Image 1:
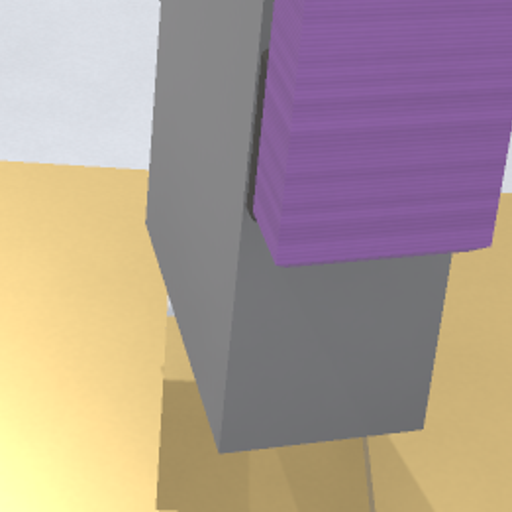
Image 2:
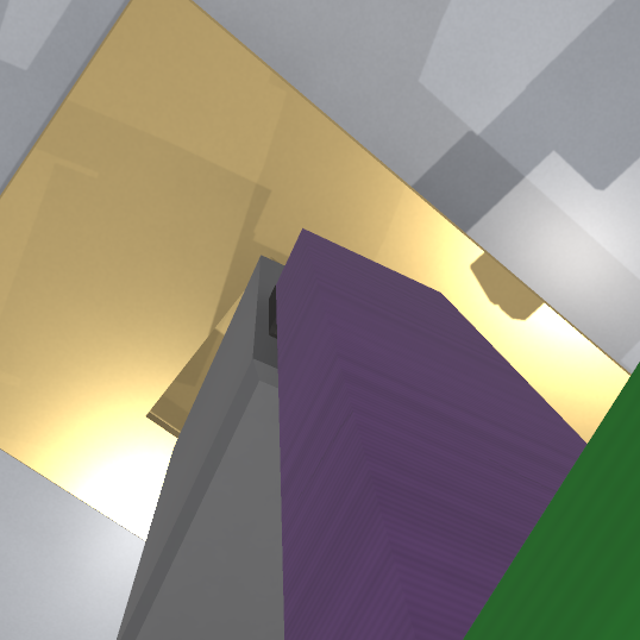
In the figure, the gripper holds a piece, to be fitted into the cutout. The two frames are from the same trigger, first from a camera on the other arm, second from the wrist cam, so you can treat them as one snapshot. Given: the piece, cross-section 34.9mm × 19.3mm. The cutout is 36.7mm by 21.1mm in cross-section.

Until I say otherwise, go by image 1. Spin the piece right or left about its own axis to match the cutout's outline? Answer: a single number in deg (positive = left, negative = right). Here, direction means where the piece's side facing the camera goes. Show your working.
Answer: Across its leading end, its midline runs from (189, 336) to (352, 320)
Matched to the cutout, that would run from (187, 323) to (356, 333)
So it's rolled about 14° right
Final answer: +14

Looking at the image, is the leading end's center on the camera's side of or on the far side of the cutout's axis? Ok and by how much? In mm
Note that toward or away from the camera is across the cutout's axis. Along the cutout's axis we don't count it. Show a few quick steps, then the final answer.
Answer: Image 1: leading end at (272, 328), cutout at (263, 385)
Image 2: leading end at (271, 376), cutout at (254, 374)
Let g be the gap along the axis, d the offset away from image 1's camera, and s the offset to the right in image 1
s ≈ 0.3 mm
In image 1 it looks 5.5 mm out along the axis: 0.76 g + 0.65 d = 5.5
In image 2 it looks 2.8 mm across the axis (right is positive): -0.63 d - 0.77 s = 2.8
Solving: g = 11.4 mm, d = -4.8 mm
Final answer: 4.8 mm to the camera's side
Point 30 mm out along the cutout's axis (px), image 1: (290, 142)
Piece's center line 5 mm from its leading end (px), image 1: (276, 287)
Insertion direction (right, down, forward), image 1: [-0.09, 0.91, 0.41]
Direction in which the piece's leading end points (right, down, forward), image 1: [-0.09, 0.91, 0.41]
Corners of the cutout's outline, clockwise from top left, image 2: (271, 256), (366, 331), (239, 480), (145, 416)
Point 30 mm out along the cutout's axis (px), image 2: (249, 447)
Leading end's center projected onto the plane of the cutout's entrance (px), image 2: (271, 354)
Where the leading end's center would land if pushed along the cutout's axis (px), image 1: (262, 416)
